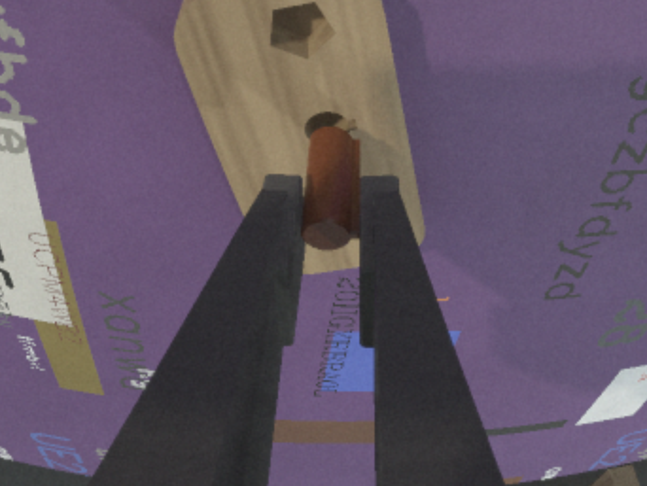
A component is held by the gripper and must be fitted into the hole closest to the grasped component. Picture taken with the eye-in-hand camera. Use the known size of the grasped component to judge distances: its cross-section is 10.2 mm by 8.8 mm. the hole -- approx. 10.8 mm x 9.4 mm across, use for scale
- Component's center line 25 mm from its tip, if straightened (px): (337,235)

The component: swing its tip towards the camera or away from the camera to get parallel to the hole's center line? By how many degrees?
Away, 1°
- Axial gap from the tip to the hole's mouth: 4.1 mm
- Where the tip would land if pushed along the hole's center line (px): (330,128)
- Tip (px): (331,141)
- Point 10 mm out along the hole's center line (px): (329,162)

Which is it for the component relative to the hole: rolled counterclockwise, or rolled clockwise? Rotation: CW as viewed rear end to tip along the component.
Clockwise
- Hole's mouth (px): (327,129)
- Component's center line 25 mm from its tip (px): (326,236)
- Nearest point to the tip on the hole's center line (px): (328,142)

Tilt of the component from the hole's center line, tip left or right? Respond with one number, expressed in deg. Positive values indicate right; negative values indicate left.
5
